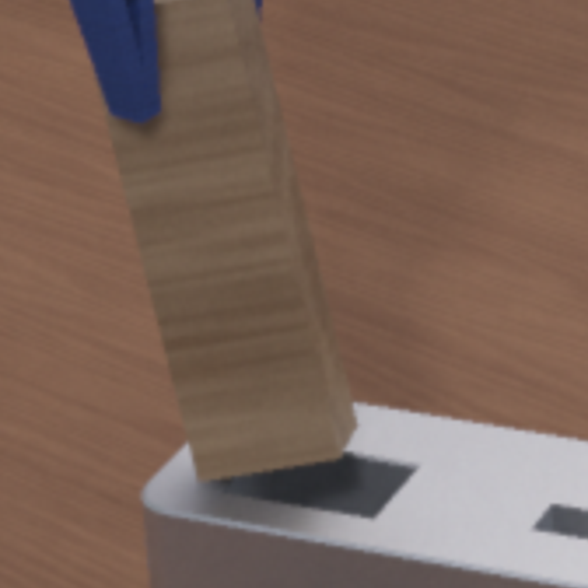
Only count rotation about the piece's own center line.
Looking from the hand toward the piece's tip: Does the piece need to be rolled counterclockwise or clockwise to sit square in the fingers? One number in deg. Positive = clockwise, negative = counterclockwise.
+28

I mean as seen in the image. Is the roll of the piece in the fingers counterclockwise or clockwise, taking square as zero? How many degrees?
28° counterclockwise

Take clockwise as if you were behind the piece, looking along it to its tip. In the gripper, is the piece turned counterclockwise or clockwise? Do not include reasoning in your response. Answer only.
counterclockwise
